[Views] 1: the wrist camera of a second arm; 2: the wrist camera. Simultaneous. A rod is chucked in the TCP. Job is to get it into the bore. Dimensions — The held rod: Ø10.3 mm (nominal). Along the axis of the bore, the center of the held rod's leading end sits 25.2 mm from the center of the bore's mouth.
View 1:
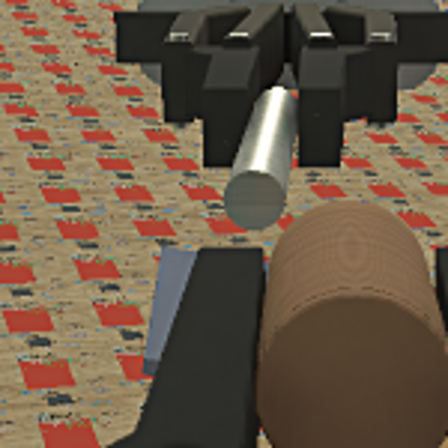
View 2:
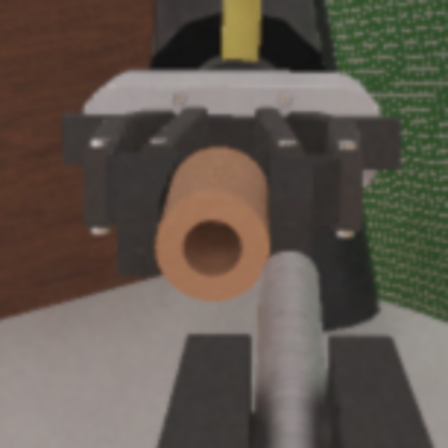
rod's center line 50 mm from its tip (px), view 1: x=271, y=131
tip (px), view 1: x=254, y=200
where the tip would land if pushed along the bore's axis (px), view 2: x=286, y=231
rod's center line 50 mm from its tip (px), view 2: x=290, y=419
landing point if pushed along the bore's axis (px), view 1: x=244, y=251
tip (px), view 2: x=288, y=278

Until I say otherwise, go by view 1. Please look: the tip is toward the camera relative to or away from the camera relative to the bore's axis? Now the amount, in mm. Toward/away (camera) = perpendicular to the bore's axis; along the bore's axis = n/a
toward, 3 mm
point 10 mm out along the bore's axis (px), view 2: x=210, y=266

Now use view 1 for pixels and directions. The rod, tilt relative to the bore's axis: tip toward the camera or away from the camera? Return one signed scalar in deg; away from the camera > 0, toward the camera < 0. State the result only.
0
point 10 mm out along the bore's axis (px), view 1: x=346, y=254
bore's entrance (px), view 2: x=212, y=248
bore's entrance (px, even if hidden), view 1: x=347, y=277
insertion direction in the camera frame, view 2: [0.02, -0.22, 0.98]
